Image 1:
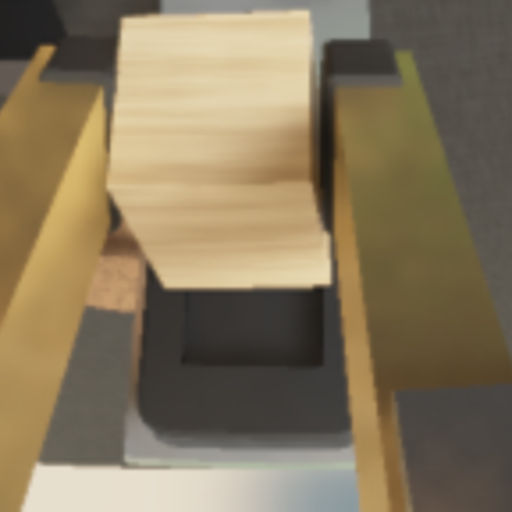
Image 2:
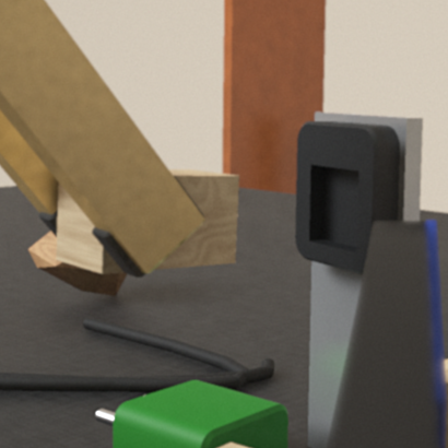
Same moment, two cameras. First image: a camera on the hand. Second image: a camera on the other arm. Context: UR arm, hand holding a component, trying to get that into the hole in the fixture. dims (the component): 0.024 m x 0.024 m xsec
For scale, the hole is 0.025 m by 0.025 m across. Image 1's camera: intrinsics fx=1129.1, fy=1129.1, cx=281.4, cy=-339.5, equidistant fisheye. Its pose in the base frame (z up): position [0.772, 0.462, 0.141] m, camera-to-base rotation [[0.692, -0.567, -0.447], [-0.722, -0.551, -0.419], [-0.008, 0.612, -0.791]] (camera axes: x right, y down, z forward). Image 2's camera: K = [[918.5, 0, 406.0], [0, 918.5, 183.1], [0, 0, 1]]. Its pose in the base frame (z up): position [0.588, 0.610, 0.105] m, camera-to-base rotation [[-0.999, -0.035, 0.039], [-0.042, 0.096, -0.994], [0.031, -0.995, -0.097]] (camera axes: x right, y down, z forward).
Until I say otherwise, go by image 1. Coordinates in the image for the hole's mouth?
(254, 303)
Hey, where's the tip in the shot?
(248, 214)
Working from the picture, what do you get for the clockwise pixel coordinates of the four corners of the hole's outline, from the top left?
(188, 241), (322, 243), (323, 367), (181, 364)
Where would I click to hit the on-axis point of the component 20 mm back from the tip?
(231, 161)
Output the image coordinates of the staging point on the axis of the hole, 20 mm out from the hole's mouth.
(251, 265)
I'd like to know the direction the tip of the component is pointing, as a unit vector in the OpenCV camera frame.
[0.09, 0.76, 0.64]
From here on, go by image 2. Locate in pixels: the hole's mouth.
(333, 207)
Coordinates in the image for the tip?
(212, 214)
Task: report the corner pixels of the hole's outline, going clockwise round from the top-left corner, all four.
(310, 164), (358, 170), (356, 252), (309, 241)
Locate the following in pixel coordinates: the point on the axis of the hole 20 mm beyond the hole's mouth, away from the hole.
(279, 211)
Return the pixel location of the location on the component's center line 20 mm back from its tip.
(148, 217)
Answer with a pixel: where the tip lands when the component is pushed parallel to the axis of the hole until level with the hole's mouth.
(333, 206)
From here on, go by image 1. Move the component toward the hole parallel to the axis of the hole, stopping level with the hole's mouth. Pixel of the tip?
(254, 305)
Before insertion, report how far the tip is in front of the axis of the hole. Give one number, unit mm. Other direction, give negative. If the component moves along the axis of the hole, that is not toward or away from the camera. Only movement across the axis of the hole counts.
0.4
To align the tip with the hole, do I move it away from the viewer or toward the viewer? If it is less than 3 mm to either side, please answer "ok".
ok
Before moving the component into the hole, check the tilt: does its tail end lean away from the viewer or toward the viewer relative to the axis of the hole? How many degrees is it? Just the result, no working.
2° toward
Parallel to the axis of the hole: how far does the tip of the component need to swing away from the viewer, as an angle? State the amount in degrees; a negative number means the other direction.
-2
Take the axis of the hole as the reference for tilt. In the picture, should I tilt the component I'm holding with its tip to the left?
Yes
